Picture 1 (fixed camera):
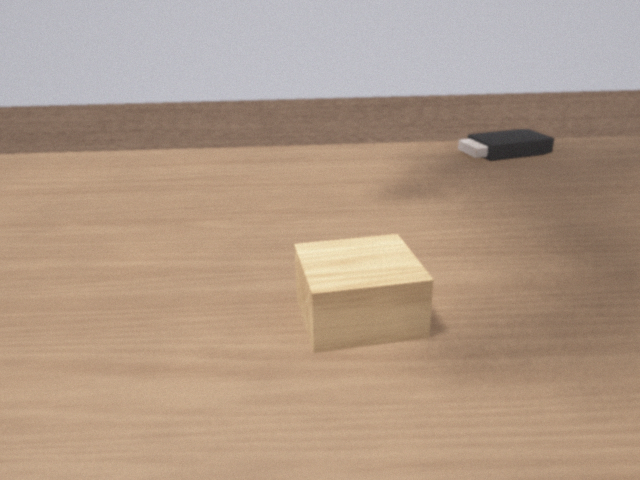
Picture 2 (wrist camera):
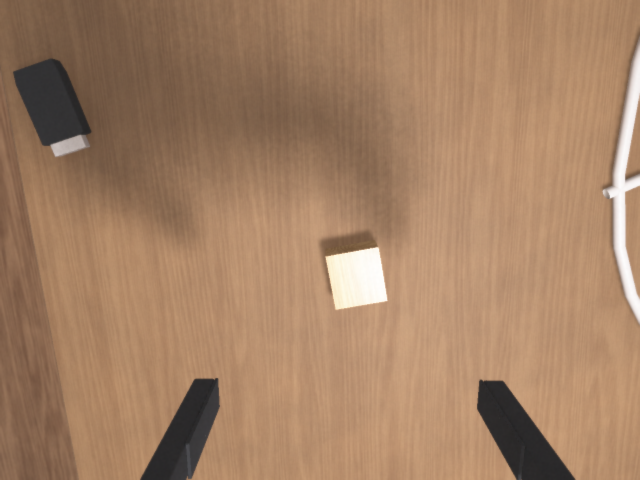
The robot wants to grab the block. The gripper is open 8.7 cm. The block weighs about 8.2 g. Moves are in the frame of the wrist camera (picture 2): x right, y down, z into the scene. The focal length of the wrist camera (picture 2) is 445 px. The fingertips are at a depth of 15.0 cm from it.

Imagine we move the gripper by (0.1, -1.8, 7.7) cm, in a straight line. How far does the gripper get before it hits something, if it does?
All the way

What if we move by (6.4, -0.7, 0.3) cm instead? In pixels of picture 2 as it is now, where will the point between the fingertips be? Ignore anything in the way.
(534, 370)
